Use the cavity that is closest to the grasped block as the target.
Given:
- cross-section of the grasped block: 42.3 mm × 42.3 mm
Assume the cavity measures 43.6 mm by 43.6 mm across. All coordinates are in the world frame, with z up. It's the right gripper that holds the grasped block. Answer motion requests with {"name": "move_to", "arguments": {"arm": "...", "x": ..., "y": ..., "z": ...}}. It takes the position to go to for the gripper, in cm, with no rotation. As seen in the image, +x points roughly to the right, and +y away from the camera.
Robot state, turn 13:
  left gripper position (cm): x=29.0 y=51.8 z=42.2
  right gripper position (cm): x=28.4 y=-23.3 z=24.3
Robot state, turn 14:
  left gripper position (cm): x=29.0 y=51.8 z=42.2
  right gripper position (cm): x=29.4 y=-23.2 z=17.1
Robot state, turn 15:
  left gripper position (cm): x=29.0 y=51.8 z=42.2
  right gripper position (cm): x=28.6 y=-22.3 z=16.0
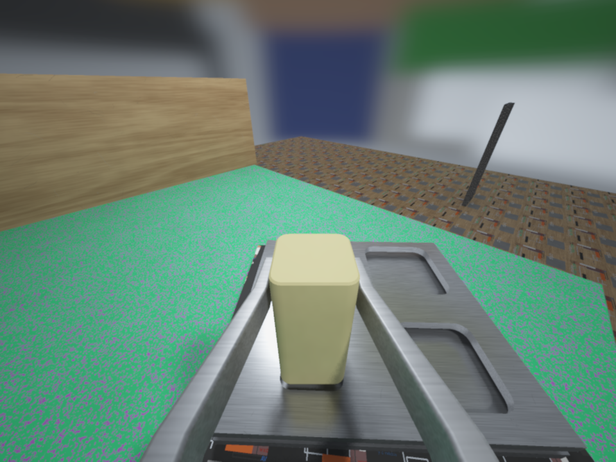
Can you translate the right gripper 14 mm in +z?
{"name": "move_to", "arguments": {"arm": "right", "x": 28.6, "y": -22.3, "z": 17.4}}
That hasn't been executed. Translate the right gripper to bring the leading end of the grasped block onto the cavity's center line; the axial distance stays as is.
{"name": "move_to", "arguments": {"arm": "right", "x": 28.6, "y": -22.3, "z": 16.0}}
